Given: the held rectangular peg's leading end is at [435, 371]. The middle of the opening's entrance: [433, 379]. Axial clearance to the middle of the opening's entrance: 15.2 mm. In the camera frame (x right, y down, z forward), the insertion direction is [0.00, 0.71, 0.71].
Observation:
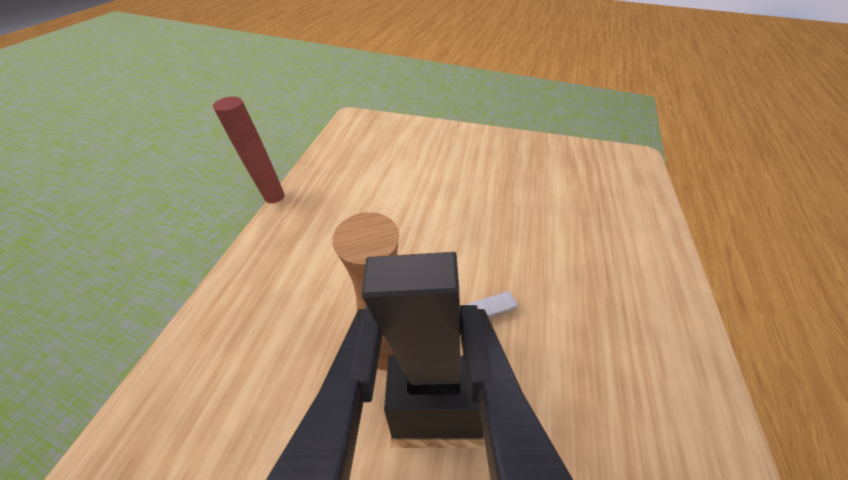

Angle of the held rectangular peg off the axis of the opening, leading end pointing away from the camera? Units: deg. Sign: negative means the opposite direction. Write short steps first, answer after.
Leading end at [435, 371]
50 mm back along its center line: [426, 337]
If it were straight, that would be at [438, 320]
The difference has a component of 16.9 px towards the camera
At about 2.27 px/mm, that's 16.9 / 2.27 = 7.4 mm
Its tail end leans asin(7.4 / 50) = 9° that way, so its leading end points away from the camera
Answer: 9
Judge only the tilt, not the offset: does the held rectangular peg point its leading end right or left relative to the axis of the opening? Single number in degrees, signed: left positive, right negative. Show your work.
Leading end at [435, 371]
50 mm back along its center line: [426, 337]
If it were straight, that would be at [438, 320]
The difference has a component of 10.6 px left
At about 2.52 px/mm, that's 10.6 / 2.52 = 4.2 mm
Its tail end leans asin(4.2 / 50) = 5° that way, so its leading end points right
Answer: -5
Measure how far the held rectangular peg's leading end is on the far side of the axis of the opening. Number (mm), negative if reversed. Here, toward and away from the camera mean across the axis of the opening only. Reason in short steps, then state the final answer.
Leading end at [435, 371], opening at [433, 379]
Gap along the axis ≈ 15.2 mm
Pushed straight in, it lands at [434, 382]
Its miss has a component of 3.5 px towards the camera
Scale that way ≈ 1.85 px/mm
Offset = 3.5 / 1.85 = 1.9 mm
Answer: -1.9
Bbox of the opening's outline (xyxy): [406, 364, 461, 394]
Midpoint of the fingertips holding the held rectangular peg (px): [421, 314]
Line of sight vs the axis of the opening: 21 deg
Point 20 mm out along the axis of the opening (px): [434, 363]
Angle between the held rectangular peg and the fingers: 64 deg
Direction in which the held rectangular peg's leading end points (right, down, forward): [0.10, 0.60, 0.80]
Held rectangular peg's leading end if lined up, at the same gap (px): [434, 367]
